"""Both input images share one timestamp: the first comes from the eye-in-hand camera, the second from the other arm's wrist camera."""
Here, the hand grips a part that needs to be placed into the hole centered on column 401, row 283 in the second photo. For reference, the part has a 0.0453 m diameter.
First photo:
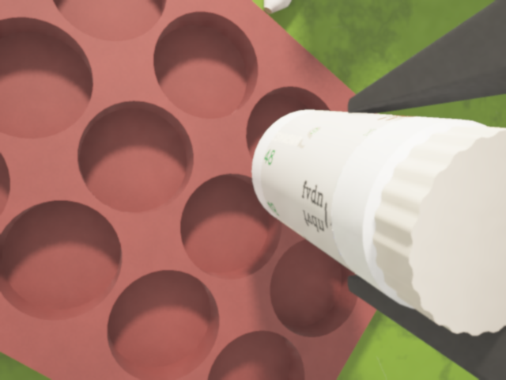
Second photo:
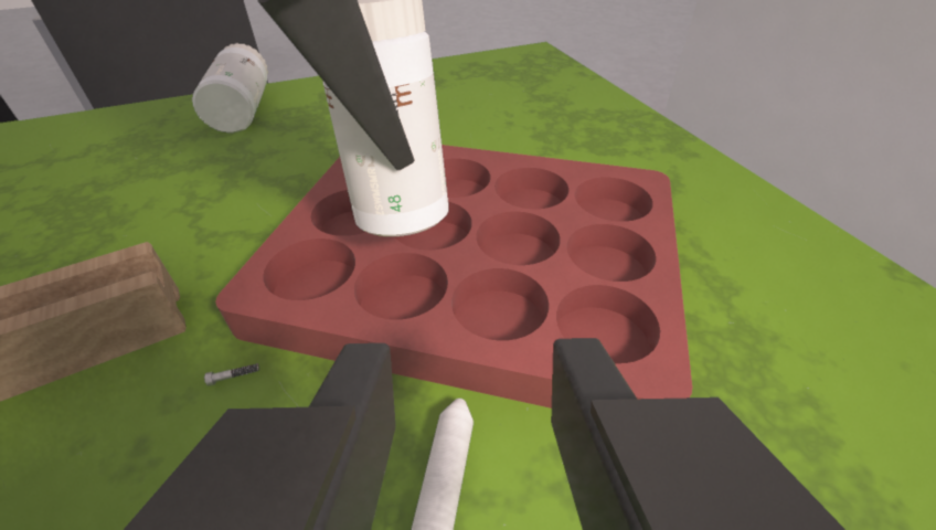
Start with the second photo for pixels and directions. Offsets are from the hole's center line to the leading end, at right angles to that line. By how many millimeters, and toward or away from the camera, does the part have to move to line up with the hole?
17.6 mm toward the camera.

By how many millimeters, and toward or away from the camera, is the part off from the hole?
17.6 mm away from the camera.

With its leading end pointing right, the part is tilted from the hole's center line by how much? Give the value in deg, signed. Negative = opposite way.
2

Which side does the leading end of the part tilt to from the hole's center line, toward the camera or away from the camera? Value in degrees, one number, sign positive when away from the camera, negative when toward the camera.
-12

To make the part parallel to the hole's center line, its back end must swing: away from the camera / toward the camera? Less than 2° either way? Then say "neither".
toward
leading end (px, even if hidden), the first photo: (304, 168)
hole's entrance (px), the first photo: (293, 136)
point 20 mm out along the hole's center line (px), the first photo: (313, 130)
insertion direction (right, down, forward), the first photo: [-0.32, 0.01, 0.95]
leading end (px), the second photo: (402, 216)
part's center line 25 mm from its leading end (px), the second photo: (394, 167)
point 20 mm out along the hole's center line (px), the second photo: (396, 254)
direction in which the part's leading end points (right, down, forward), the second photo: [0.08, 0.84, 0.53]
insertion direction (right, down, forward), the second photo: [0.01, 0.73, 0.68]
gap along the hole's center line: 28.6 mm
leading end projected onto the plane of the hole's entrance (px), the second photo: (408, 259)
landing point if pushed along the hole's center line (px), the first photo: (277, 171)
